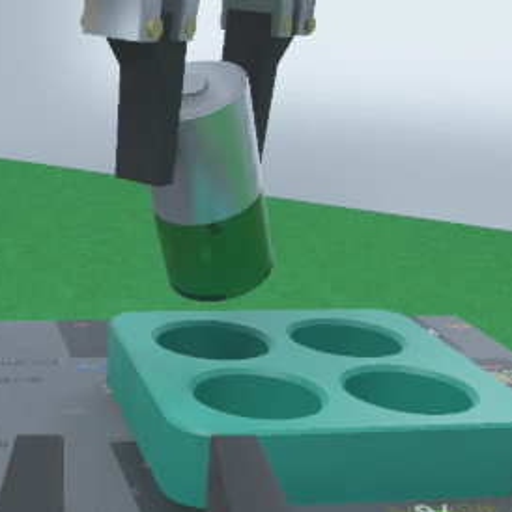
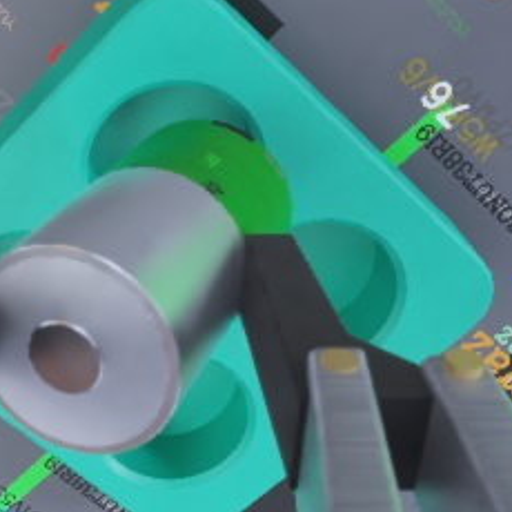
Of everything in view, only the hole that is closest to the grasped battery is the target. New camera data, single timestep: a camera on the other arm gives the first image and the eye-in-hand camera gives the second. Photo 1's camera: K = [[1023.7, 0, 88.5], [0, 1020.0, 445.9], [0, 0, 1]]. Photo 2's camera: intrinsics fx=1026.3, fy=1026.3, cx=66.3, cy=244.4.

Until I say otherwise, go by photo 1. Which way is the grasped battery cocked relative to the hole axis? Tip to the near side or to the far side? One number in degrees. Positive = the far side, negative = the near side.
22
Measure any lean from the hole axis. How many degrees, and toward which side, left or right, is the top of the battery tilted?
13 degrees, left
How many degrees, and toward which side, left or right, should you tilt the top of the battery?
13 degrees, right
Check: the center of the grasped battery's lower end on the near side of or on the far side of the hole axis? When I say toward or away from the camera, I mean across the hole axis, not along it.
Far side
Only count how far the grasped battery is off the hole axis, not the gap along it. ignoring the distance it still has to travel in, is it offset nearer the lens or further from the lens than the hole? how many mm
further from the lens, 4 mm
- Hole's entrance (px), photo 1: [212, 339]
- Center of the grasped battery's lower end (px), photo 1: [220, 269]
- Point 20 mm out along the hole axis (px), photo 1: [218, 277]
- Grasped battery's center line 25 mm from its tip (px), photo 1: [207, 201]
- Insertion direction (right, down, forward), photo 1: [-0.04, 0.91, 0.42]
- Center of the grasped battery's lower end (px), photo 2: [205, 202]
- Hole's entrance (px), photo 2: [173, 170]
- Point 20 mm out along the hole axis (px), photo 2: [183, 209]
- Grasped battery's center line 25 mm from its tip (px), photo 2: [158, 254]
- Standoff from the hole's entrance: 21 mm
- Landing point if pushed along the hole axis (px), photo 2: [193, 161]
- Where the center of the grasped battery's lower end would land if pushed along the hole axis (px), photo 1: [213, 334]
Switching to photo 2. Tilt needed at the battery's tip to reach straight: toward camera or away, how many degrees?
Toward, 9°
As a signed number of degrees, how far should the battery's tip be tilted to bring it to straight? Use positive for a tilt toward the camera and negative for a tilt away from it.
+9°
